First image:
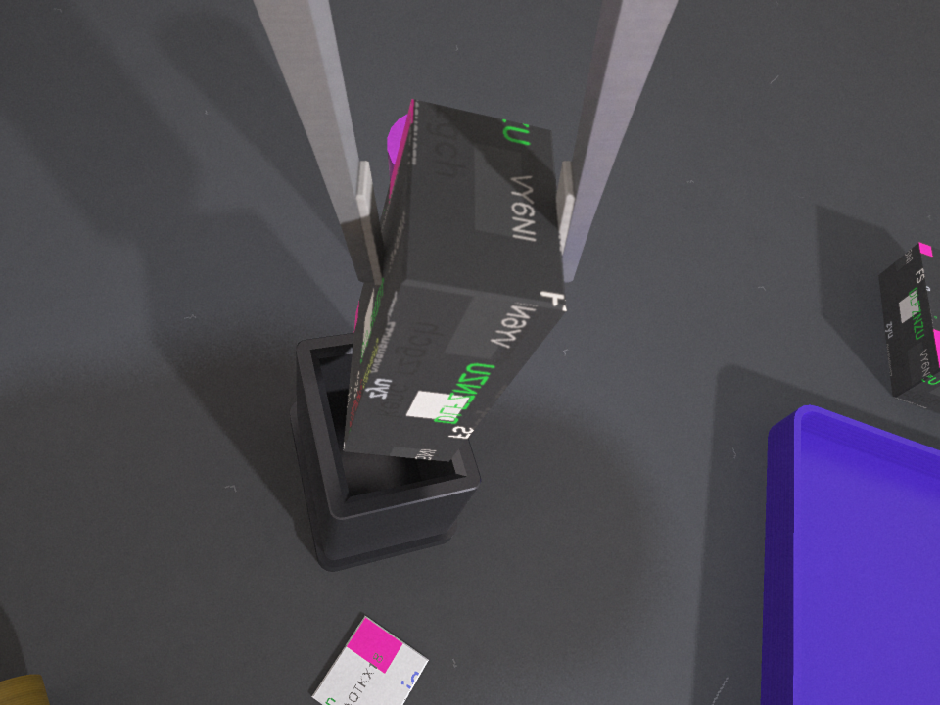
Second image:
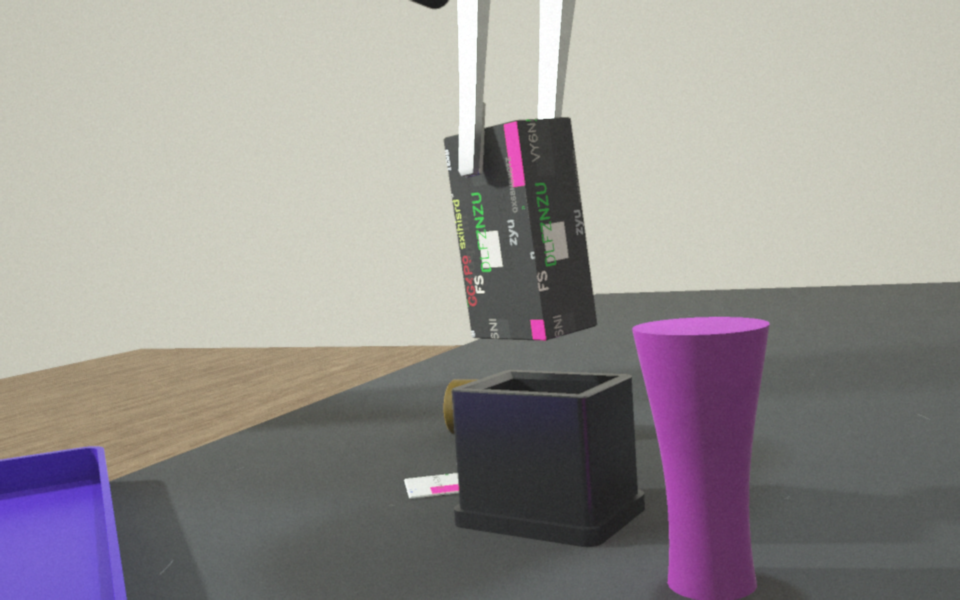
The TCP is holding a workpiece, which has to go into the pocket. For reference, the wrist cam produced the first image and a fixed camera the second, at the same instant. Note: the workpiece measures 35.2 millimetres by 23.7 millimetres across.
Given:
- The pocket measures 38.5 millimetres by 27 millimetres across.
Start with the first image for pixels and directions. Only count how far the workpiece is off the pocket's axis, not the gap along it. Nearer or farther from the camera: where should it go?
farther
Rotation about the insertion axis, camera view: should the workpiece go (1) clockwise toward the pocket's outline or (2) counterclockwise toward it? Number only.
2
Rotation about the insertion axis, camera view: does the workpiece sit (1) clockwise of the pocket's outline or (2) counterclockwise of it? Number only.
1
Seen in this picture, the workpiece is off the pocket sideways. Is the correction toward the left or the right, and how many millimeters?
Toward the left, 2 mm
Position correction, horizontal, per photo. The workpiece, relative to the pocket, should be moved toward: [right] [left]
Left
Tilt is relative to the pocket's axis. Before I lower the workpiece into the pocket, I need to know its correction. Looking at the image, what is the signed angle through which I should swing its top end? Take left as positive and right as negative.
4.1°
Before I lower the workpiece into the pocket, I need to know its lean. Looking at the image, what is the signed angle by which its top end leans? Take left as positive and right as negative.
-4.1°
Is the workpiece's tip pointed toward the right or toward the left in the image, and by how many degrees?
Toward the left, 4.1°
